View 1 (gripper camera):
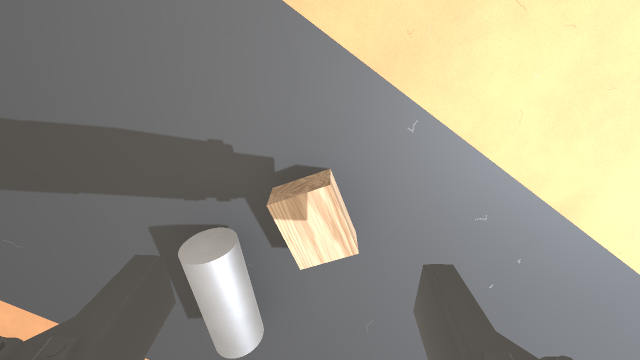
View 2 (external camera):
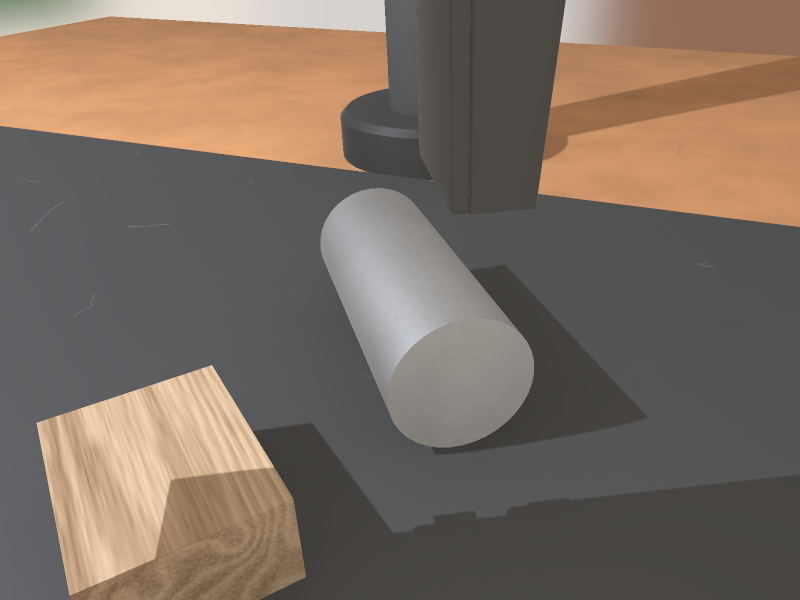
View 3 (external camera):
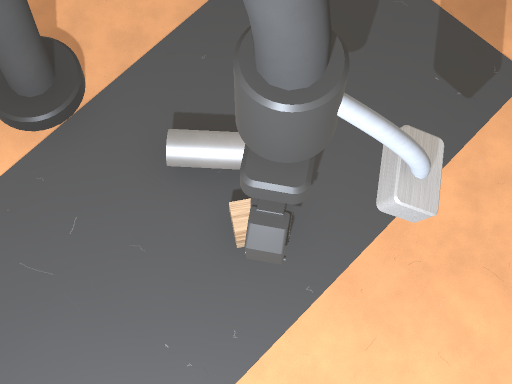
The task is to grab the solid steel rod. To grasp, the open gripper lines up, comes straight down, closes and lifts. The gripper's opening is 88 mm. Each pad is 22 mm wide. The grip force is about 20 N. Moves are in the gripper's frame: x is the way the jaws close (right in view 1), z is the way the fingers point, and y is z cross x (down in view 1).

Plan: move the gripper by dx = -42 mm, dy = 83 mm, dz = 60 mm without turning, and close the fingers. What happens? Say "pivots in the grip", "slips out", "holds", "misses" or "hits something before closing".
holds

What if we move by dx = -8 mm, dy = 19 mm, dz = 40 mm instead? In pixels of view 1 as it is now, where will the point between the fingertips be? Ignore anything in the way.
[287, 251]

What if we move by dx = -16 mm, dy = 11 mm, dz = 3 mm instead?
[253, 297]

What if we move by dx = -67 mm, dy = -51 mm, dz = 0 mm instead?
[54, 144]

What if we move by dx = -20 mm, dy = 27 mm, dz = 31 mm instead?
[259, 277]

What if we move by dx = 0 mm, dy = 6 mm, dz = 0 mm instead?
[293, 296]

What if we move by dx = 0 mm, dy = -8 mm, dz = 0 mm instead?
[292, 265]

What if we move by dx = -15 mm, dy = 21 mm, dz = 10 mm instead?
[261, 302]

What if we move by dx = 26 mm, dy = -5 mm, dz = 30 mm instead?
[359, 226]
